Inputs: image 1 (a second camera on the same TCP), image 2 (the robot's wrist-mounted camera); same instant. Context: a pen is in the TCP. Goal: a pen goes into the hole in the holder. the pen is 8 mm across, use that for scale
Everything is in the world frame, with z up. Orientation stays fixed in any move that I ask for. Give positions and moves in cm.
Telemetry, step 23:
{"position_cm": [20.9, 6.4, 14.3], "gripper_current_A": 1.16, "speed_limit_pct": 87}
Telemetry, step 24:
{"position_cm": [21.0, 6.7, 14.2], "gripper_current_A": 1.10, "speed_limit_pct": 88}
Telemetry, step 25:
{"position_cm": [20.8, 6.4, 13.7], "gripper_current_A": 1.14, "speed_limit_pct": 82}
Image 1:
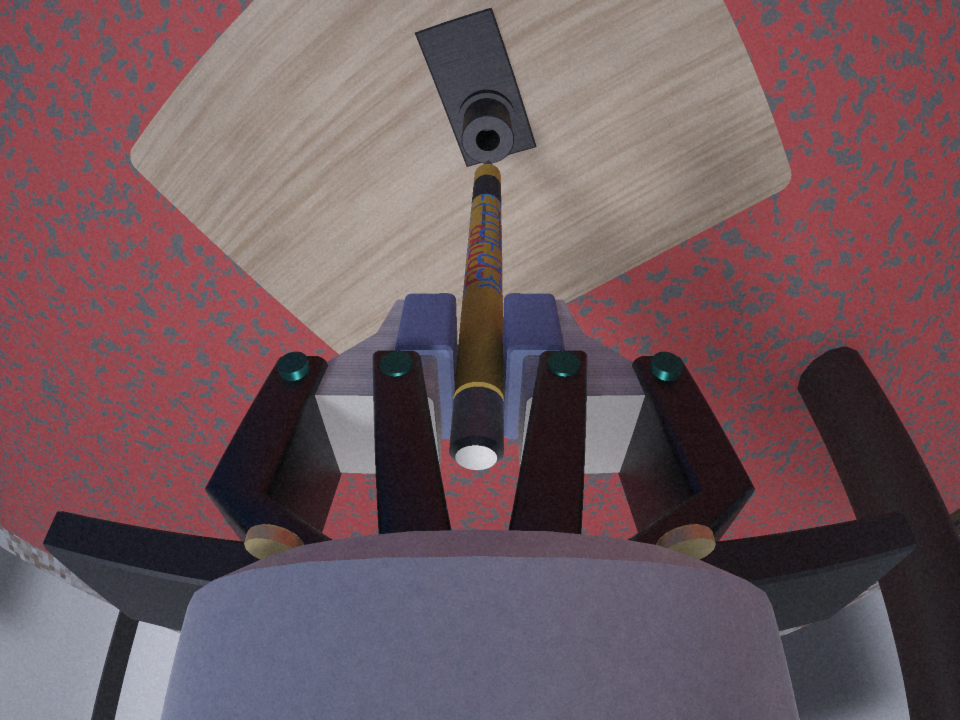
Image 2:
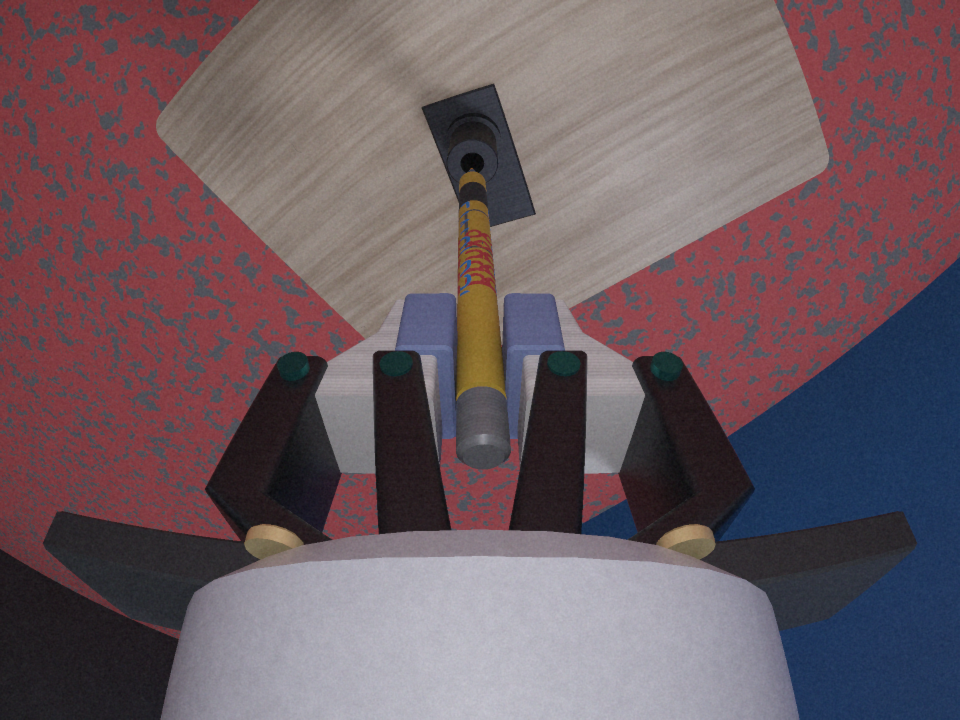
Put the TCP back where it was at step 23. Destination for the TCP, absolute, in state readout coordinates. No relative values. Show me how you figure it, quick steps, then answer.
Now at [20.8, 6.4, 13.7]
Move by [0.1, 0.0, 0.6]
x: 20.8 + 0.1 = 20.9
y: 6.4 + 0.0 = 6.4
z: 13.7 + 0.6 = 14.3
=> [20.9, 6.4, 14.3]

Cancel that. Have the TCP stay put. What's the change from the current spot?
[0.0, 0.0, 0.0]
